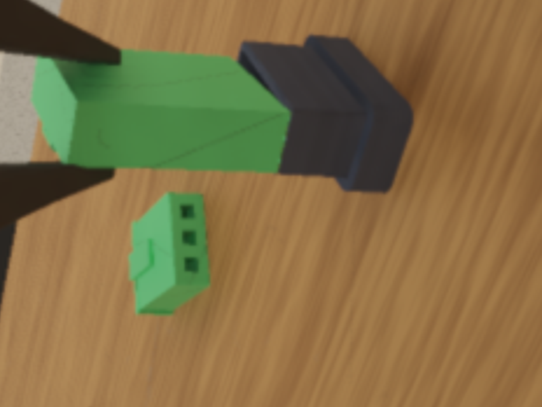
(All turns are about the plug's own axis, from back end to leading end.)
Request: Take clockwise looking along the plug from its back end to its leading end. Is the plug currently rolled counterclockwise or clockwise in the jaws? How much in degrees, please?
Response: 22° clockwise
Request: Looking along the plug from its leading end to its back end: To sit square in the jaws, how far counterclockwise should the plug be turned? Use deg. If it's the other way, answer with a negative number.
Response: -22
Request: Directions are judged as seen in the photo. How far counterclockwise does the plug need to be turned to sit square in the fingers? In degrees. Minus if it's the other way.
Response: 22
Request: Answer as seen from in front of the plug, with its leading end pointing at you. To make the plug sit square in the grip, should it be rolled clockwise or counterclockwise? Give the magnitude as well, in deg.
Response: 22° clockwise
